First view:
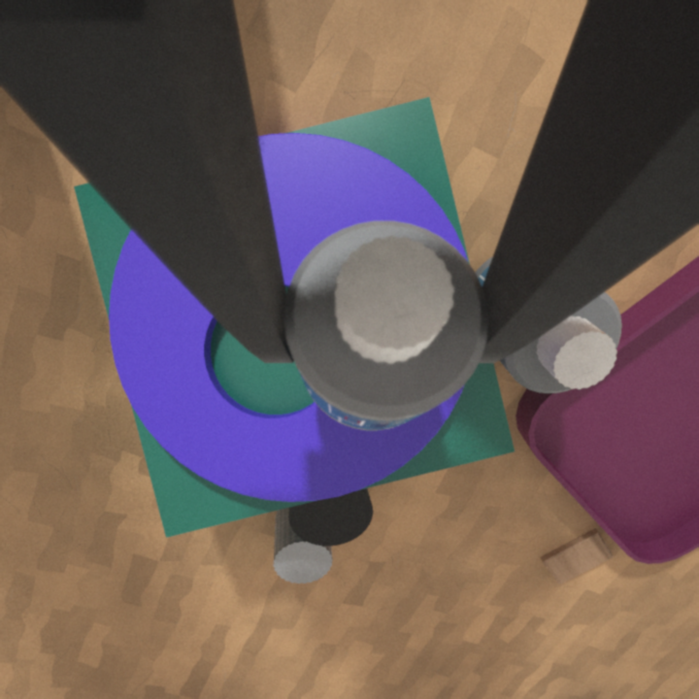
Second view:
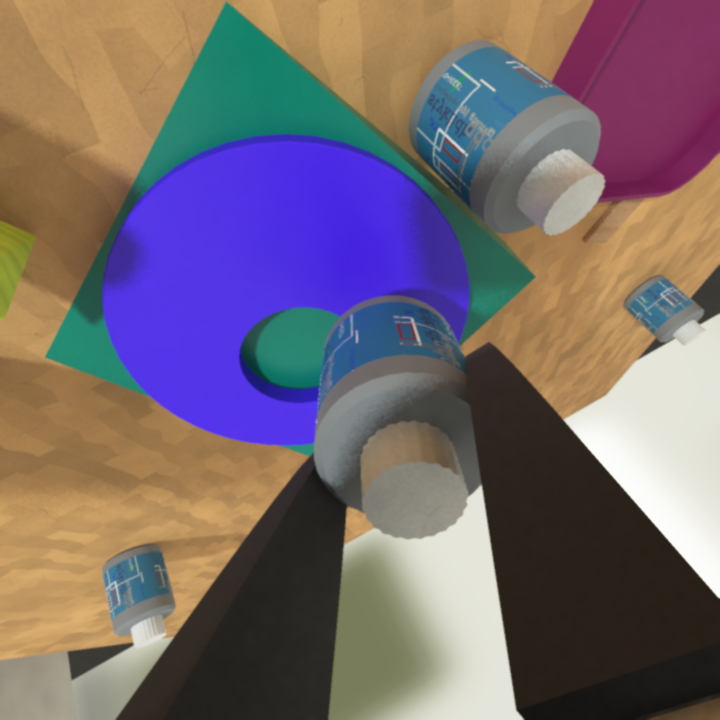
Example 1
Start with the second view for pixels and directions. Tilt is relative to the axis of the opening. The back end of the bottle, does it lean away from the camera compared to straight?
No
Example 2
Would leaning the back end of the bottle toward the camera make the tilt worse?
Yes
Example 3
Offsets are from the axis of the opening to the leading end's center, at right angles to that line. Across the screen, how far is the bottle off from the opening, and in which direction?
27.9 mm to the right
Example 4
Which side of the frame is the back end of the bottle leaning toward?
Left
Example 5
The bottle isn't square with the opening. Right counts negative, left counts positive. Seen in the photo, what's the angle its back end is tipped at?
5.6°
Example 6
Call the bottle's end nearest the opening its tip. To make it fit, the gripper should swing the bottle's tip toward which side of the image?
Left
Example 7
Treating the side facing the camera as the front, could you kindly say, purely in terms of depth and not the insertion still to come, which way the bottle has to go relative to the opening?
Toward the back
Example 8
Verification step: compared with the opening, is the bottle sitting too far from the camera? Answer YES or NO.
NO
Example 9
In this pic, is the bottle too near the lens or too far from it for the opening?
Too near
